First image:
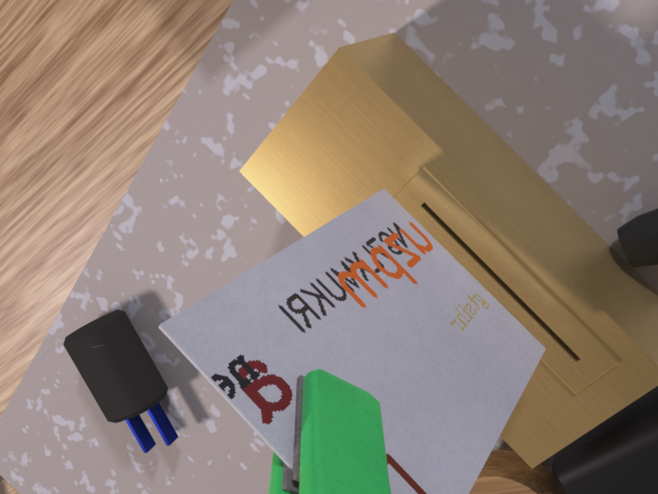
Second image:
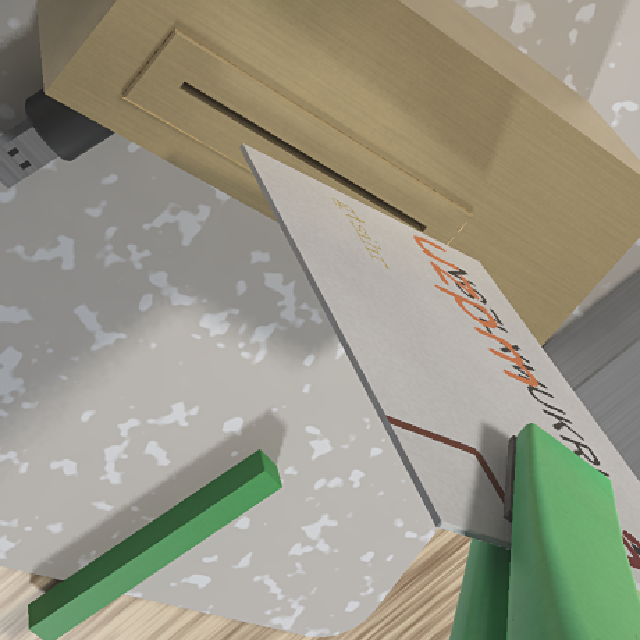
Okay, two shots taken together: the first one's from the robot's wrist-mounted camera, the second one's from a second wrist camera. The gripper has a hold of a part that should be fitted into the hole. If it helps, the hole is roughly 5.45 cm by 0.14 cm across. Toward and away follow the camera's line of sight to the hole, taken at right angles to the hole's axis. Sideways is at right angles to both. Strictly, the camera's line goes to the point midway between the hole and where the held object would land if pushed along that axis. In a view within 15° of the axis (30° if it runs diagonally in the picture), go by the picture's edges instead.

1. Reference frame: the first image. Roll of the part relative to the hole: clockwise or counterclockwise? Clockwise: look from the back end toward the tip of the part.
Counterclockwise
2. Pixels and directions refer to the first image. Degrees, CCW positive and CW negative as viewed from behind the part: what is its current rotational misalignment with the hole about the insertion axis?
2°
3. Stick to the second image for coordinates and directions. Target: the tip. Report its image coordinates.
[367, 207]
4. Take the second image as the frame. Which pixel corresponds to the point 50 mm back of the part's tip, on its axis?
[482, 388]
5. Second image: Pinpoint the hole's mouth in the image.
[311, 162]
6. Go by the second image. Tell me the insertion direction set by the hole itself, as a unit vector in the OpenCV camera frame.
[-0.34, -0.46, 0.82]
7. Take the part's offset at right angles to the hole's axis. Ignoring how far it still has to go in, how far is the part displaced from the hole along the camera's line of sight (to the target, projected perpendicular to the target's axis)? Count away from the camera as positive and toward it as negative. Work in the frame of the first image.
-2.0 mm
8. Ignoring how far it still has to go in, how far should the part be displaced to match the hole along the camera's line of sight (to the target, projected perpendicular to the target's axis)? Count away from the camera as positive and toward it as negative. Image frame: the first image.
+2.0 mm
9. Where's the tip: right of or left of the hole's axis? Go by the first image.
Left
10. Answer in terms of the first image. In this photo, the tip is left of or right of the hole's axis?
Left
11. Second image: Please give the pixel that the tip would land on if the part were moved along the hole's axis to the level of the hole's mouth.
[355, 183]
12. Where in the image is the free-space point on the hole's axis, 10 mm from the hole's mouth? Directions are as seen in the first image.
[492, 297]
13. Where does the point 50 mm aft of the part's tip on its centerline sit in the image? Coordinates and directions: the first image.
[379, 355]
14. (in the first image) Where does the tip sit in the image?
[462, 268]
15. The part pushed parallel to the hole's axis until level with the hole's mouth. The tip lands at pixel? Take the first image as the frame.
[470, 256]
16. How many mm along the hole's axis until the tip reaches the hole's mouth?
8.5 mm
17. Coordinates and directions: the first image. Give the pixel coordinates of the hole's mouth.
[500, 281]
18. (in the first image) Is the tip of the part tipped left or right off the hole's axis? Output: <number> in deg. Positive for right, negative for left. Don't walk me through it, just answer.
4
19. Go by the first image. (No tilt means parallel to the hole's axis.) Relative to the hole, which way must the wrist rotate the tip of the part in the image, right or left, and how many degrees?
Left, 4 degrees
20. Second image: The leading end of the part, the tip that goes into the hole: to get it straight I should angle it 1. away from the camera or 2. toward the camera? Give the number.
1
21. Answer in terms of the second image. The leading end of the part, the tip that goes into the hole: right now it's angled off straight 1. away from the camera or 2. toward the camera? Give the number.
2
